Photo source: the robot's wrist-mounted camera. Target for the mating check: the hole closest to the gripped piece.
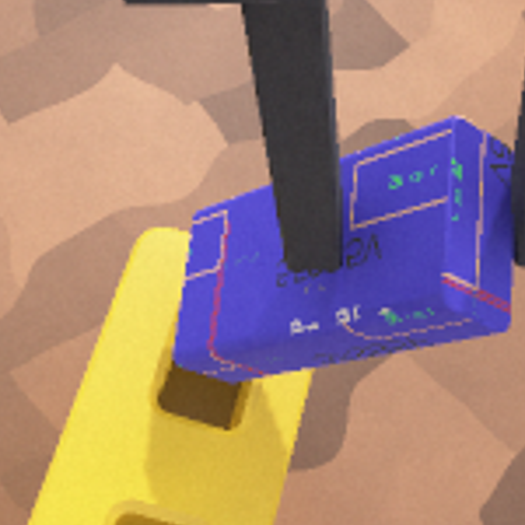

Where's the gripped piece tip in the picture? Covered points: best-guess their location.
(215, 296)
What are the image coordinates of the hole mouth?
(219, 345)
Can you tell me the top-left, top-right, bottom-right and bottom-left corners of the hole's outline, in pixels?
(201, 265), (279, 290), (239, 430), (154, 405)
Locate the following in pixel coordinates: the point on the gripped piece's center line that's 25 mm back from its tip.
(302, 272)
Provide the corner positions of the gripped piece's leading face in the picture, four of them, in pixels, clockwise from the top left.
(194, 210), (255, 236), (236, 382), (172, 363)
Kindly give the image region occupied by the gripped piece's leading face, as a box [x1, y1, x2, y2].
[172, 210, 255, 382]
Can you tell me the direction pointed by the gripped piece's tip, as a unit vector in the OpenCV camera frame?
[-0.73, 0.19, 0.66]
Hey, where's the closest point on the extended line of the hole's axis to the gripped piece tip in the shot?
(230, 317)
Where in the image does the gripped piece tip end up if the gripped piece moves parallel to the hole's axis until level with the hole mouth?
(206, 324)
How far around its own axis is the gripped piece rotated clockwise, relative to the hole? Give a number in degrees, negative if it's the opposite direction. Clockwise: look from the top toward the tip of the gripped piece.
-12
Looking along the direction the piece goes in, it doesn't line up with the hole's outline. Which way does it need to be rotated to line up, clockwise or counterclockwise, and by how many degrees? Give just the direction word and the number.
clockwise 12
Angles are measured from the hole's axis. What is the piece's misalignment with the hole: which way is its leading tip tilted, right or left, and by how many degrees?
Left, 32 degrees
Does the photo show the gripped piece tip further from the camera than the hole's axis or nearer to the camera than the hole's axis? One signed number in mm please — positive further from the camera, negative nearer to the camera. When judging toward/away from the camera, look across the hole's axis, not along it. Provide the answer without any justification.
3.3
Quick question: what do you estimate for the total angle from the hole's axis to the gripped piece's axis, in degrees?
32
